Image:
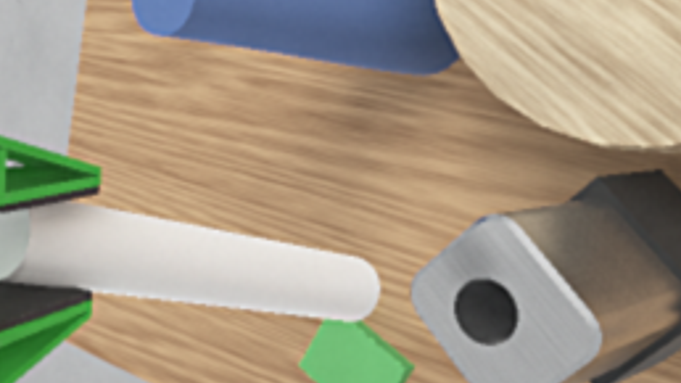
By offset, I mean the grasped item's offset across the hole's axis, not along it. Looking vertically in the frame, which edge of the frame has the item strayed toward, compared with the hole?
The top edge
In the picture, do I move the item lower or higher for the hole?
Move it lower in the picture.
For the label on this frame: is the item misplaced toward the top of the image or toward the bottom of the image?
Top
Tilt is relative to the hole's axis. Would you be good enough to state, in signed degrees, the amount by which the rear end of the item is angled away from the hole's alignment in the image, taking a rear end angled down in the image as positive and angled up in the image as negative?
-10.3°
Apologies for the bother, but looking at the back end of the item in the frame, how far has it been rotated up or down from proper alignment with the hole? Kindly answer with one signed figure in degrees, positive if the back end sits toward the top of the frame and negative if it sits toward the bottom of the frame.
+10.3°
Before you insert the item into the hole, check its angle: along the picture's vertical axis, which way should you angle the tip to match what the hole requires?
Up
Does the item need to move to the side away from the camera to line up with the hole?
No
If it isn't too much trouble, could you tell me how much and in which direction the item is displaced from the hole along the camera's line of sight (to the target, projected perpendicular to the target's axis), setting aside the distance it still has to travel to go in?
14.9 mm away from the camera
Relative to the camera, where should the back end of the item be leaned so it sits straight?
Away from the camera
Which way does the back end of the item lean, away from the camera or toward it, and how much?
Toward the camera, 5.0 degrees.
